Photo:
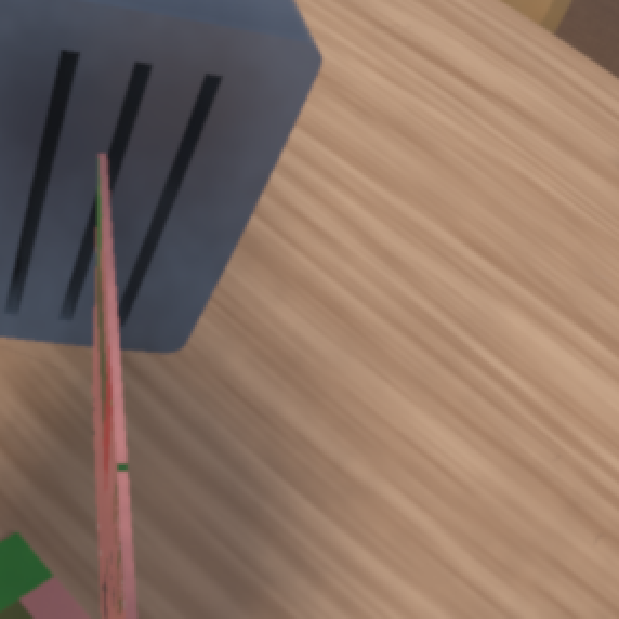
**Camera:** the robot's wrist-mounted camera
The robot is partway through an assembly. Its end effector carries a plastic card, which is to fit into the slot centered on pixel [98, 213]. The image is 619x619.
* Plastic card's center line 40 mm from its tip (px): (110, 555)
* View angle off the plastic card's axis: 51.3 degrees
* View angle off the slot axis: 45.5 degrees
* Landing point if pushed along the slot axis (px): (95, 237)

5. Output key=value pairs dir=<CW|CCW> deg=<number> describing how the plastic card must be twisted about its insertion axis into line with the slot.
dir=CW deg=11.1

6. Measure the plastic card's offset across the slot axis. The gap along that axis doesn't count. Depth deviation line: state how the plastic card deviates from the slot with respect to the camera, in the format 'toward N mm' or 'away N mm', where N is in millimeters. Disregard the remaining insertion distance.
away 5.5 mm

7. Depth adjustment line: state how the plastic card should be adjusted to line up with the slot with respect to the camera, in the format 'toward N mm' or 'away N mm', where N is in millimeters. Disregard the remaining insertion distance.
toward 5.5 mm

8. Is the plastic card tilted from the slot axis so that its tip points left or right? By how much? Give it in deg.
Left, 0.3 degrees
